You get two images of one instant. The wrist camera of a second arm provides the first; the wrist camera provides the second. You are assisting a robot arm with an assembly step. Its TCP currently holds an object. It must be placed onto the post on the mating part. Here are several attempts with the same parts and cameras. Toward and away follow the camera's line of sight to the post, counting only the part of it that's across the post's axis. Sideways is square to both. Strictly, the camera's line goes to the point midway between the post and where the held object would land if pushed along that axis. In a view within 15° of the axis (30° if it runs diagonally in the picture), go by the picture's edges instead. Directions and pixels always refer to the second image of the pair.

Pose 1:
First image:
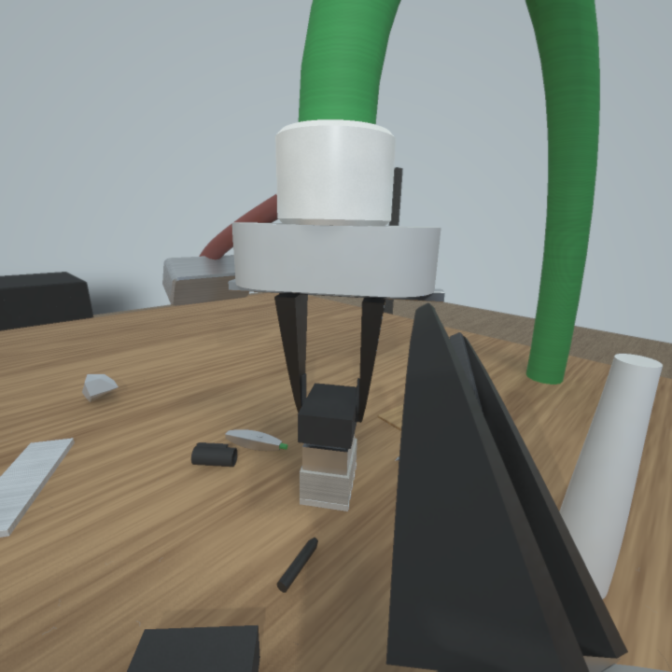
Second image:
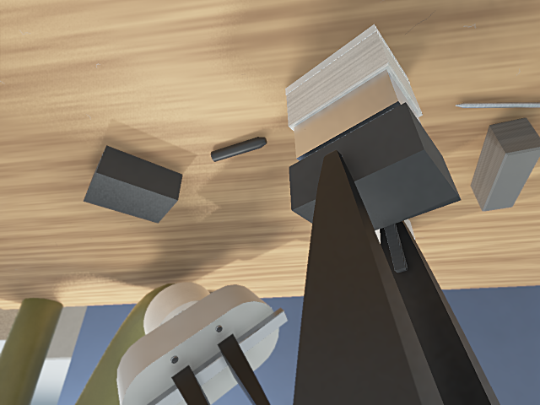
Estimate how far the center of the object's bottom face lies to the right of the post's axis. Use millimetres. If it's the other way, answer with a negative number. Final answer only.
0.0
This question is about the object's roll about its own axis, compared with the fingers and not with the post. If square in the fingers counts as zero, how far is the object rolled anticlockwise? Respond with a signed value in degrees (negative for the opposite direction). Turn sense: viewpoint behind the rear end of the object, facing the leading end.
0
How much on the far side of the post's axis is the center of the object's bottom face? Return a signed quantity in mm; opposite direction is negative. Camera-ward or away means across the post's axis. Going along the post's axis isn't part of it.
0.0
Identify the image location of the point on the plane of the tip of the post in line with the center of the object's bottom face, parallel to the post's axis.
(362, 152)
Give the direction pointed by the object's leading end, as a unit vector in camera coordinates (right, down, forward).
[-0.01, -0.81, 0.58]
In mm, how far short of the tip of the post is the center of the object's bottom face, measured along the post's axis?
4.3 mm

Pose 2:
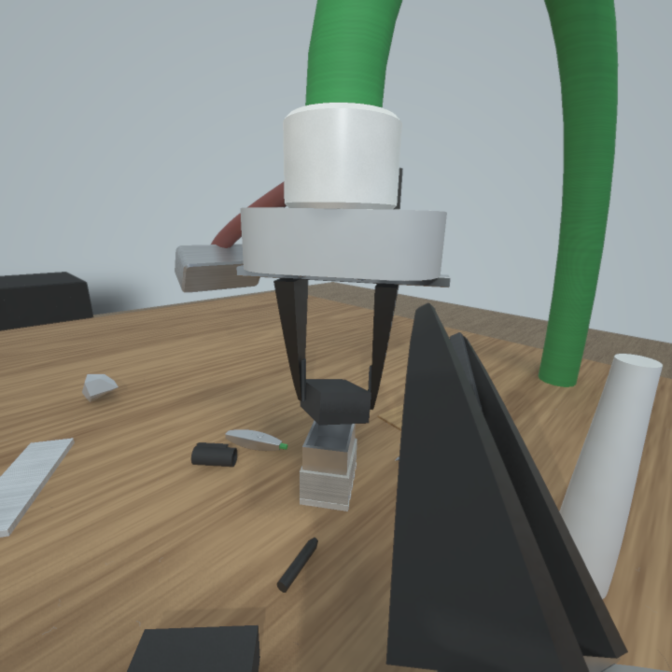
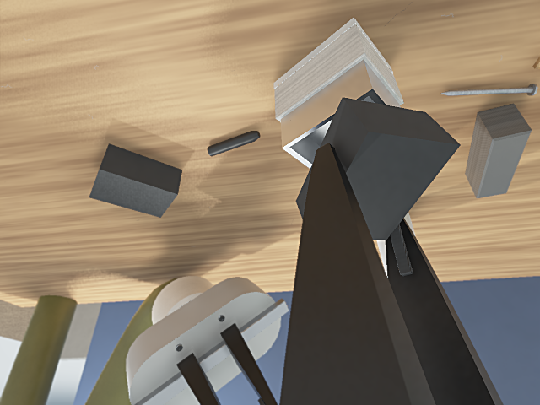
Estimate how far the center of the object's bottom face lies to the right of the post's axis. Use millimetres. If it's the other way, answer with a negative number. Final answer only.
2.7
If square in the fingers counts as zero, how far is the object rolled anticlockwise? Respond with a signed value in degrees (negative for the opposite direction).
31
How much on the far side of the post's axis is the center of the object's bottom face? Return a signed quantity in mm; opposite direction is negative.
-1.1
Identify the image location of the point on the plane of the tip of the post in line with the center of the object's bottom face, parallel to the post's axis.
(350, 137)
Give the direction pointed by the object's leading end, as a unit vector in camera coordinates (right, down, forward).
[-0.20, -0.68, 0.70]
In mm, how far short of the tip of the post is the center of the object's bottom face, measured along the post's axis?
12.0 mm

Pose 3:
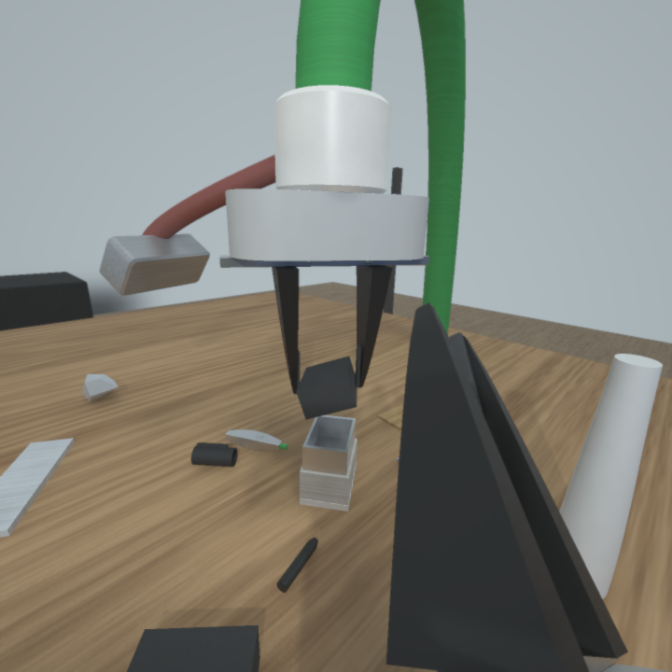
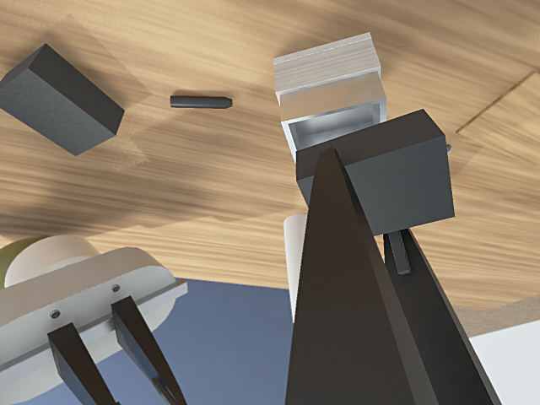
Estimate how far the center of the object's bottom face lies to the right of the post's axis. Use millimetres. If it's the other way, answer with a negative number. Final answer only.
9.3
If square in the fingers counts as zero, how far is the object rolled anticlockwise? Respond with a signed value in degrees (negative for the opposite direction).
-20
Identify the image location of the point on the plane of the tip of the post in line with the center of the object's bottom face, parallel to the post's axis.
(357, 130)
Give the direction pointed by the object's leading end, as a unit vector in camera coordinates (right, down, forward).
[0.06, -0.59, 0.80]
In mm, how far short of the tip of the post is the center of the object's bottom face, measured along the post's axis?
20.7 mm

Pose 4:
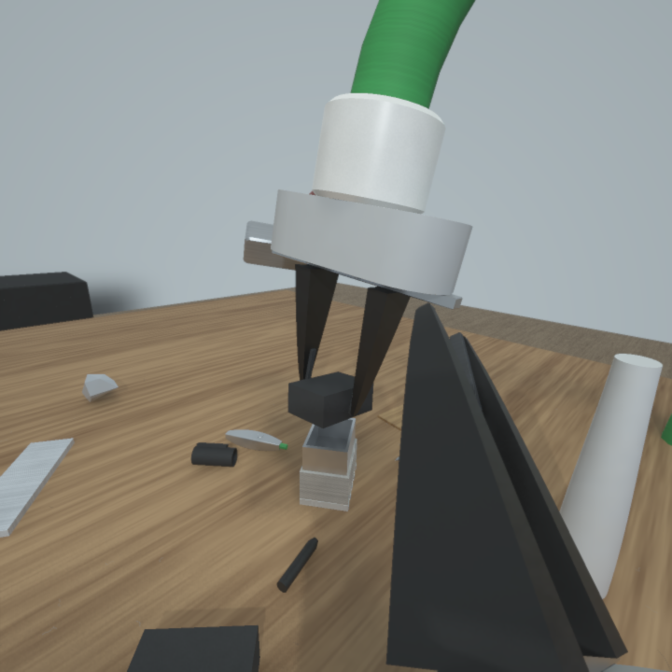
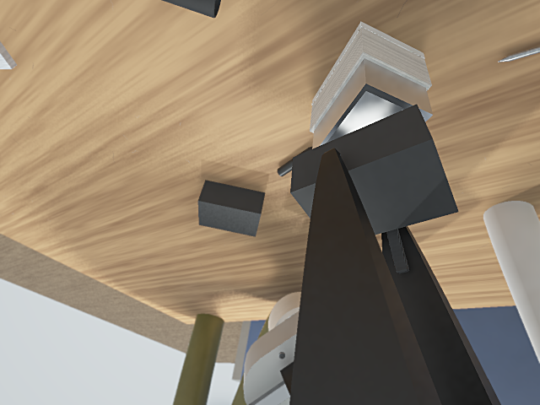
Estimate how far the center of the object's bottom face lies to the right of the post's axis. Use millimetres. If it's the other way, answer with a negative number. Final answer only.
-0.4
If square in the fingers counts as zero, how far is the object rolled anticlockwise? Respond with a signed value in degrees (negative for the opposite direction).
-9
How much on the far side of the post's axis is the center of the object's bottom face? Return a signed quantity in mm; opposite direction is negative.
0.1
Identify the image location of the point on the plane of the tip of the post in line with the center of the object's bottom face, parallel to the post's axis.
(365, 137)
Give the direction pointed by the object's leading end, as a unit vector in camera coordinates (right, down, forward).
[0.11, -0.69, 0.72]
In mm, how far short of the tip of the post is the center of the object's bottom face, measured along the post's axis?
15.9 mm

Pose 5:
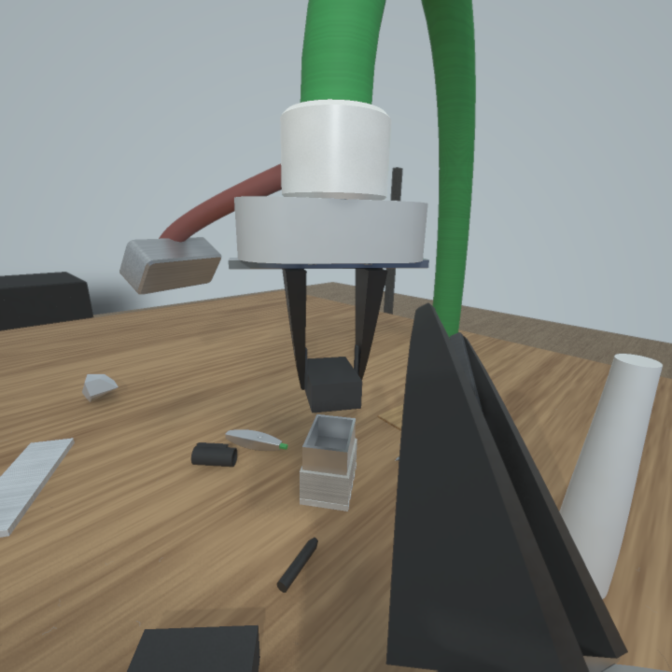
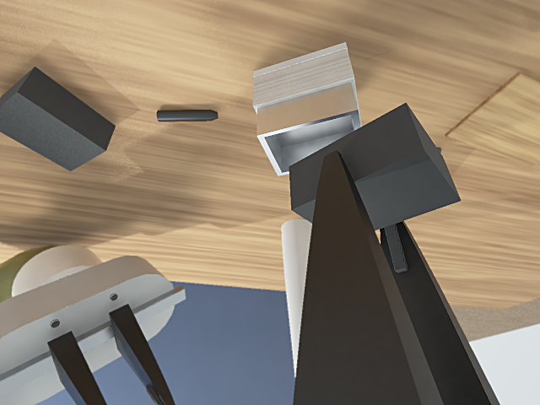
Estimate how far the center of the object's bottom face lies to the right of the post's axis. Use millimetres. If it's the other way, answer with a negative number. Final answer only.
19.3
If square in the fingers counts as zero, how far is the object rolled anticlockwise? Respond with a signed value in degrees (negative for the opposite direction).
0
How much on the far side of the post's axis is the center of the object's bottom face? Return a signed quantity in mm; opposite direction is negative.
-5.8
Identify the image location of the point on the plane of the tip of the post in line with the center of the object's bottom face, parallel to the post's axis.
(356, 128)
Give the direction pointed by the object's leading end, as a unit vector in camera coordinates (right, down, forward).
[0.00, -0.82, 0.58]
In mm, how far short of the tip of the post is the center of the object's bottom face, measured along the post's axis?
18.0 mm
